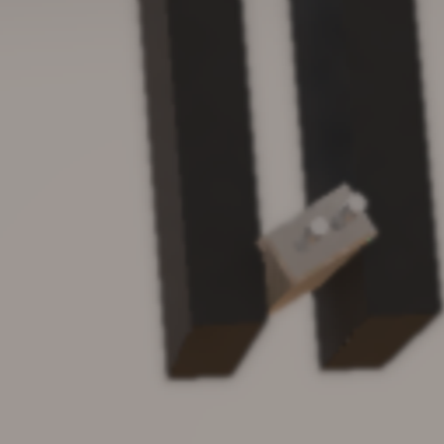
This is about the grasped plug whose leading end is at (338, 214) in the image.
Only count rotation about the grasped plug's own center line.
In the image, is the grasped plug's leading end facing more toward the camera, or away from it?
toward
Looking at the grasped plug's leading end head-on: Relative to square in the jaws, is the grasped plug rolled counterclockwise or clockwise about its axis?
counterclockwise
